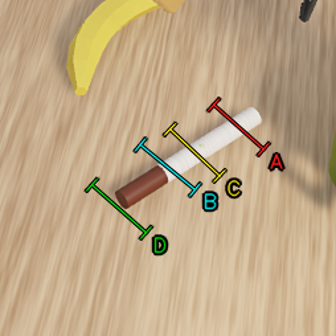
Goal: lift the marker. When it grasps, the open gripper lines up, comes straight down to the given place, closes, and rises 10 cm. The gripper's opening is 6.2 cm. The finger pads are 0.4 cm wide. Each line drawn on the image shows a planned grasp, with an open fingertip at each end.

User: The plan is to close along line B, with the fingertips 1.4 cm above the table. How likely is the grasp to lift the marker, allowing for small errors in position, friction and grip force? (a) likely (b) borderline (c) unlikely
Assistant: c
